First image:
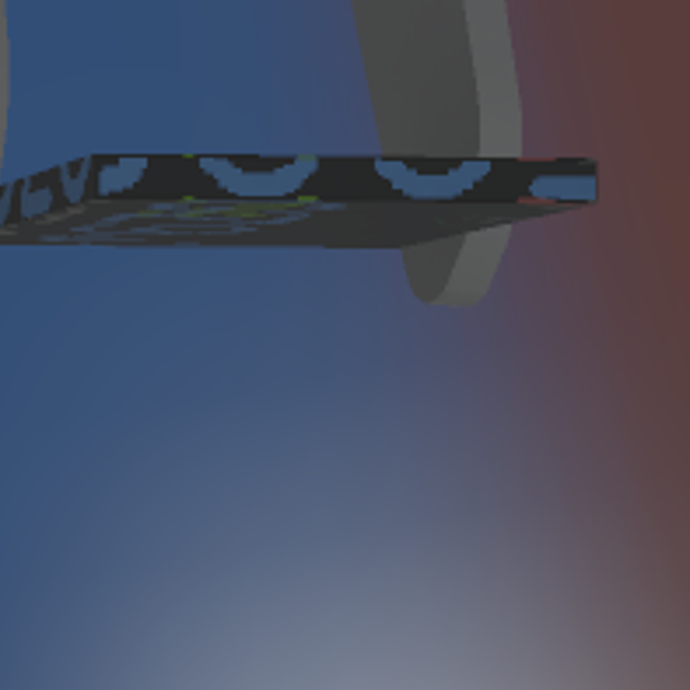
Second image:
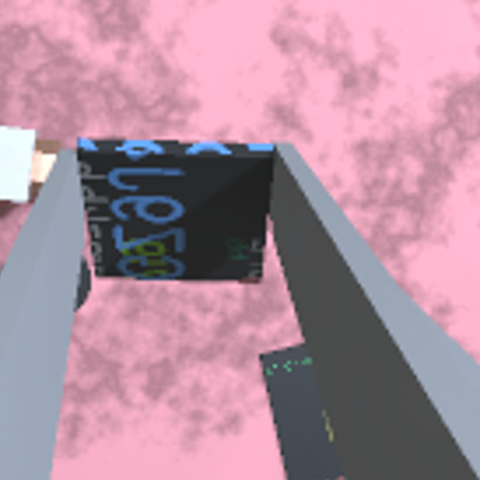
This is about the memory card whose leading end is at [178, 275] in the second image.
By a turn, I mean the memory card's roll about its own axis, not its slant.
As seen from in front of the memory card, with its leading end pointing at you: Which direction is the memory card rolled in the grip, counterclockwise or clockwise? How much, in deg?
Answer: Counterclockwise, 5 degrees
